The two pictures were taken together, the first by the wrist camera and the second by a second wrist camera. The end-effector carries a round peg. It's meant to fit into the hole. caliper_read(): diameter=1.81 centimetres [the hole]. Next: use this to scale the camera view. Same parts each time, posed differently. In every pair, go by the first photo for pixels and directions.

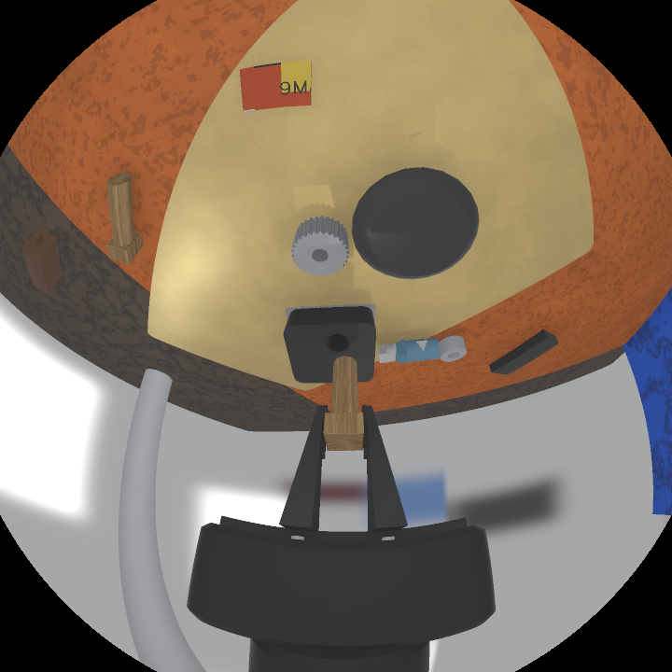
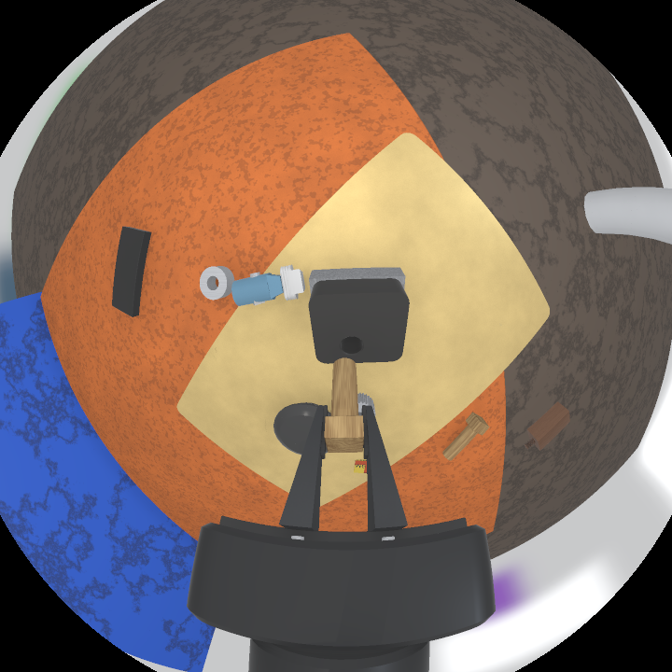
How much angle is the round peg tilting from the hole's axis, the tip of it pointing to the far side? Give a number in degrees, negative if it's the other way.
+1
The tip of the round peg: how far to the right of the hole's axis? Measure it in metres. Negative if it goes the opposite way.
+0.0057
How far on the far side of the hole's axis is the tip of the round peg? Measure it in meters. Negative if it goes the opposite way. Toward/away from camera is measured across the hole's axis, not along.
+0.0004
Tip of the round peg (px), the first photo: (345, 364)
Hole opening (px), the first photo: (338, 343)
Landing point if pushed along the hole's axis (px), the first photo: (345, 344)
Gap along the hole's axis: 0.0237 m

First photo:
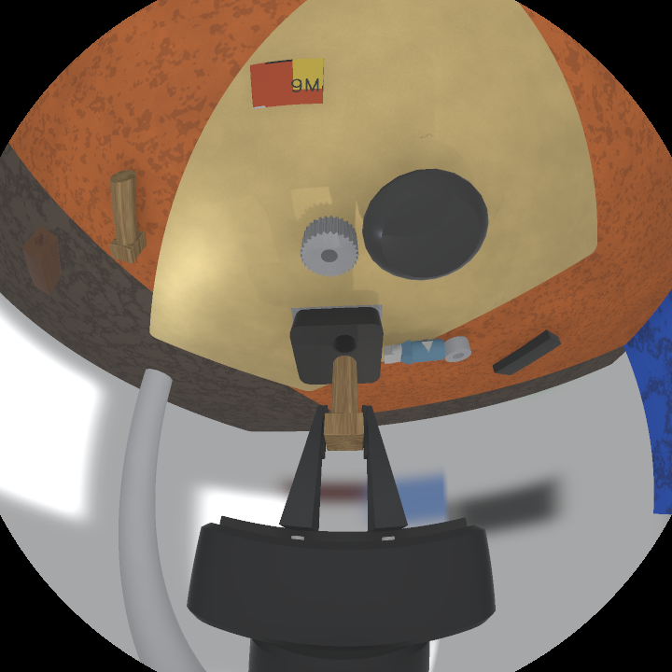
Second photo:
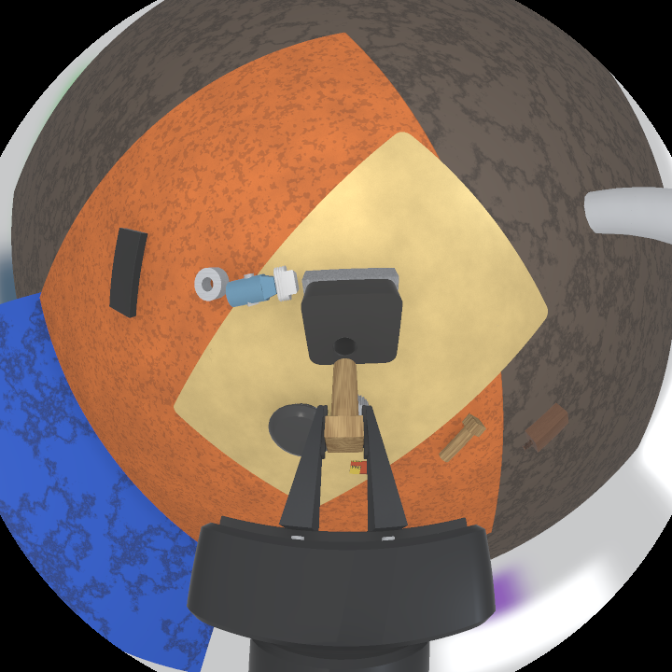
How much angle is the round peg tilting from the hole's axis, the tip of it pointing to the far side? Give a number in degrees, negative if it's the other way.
0
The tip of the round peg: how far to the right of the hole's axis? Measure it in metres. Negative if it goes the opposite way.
0.0000
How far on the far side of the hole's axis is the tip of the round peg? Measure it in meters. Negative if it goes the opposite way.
0.0000
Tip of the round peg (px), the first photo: (344, 364)
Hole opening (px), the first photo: (344, 344)
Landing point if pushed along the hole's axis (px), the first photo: (344, 344)
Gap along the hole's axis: 0.0224 m
